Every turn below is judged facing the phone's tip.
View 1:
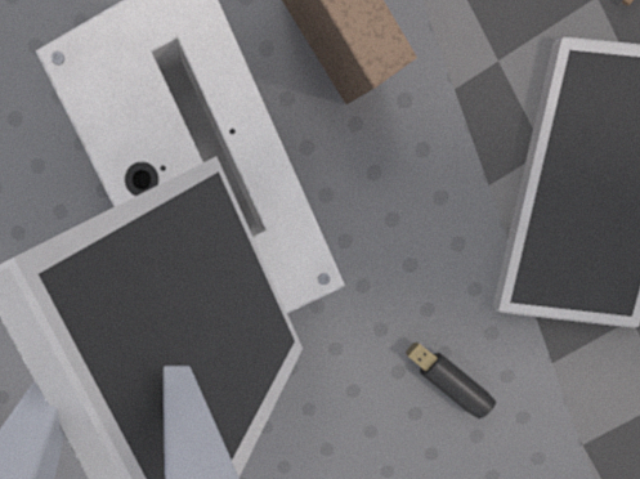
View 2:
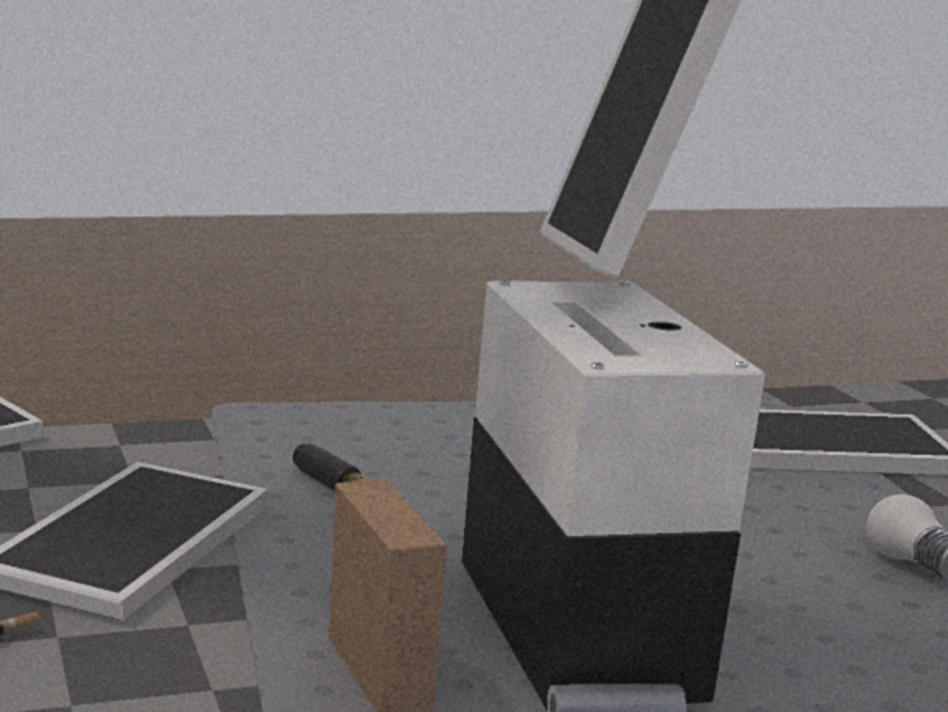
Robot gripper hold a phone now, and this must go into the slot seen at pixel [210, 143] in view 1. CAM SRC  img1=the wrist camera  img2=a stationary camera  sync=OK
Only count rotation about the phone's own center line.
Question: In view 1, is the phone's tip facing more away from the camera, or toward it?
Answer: away
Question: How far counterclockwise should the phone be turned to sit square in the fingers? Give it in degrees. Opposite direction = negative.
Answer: 28
